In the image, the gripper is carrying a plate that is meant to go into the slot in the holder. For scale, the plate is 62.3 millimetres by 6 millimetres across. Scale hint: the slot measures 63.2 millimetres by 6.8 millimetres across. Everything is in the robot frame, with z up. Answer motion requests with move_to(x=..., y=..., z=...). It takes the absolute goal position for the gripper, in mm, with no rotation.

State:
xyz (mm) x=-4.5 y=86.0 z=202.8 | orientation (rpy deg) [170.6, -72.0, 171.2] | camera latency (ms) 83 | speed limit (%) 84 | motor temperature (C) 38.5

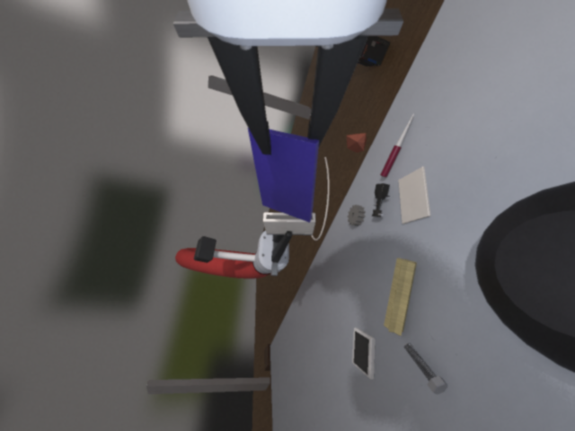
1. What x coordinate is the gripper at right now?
-4.5
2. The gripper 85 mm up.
move_to(x=-4.5, y=86.0, z=287.8)
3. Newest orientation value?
[170.6, -72.0, 171.2]
